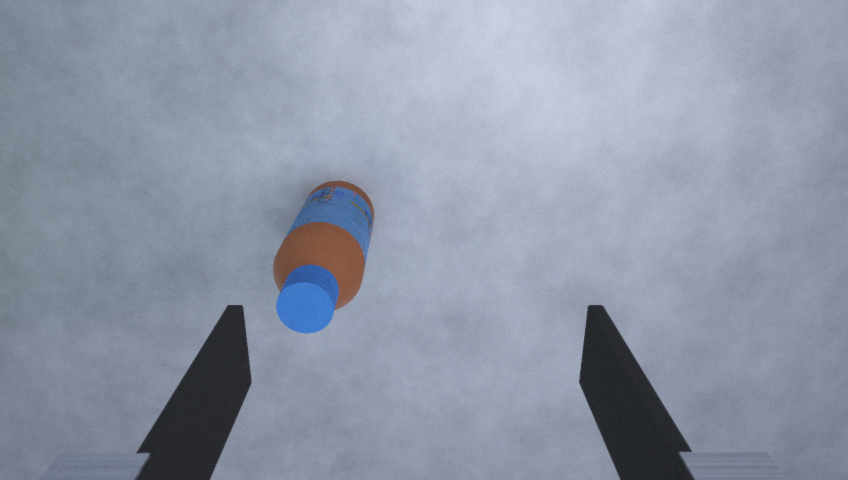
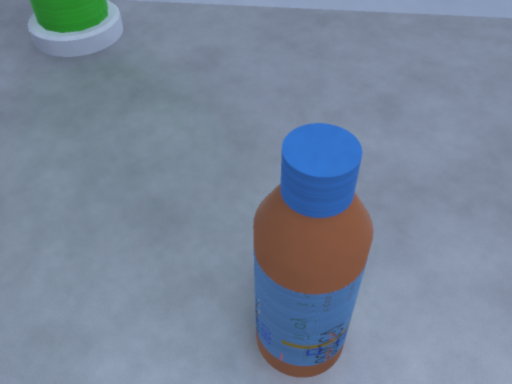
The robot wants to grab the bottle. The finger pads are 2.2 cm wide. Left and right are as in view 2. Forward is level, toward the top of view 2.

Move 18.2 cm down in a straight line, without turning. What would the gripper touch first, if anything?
Nothing
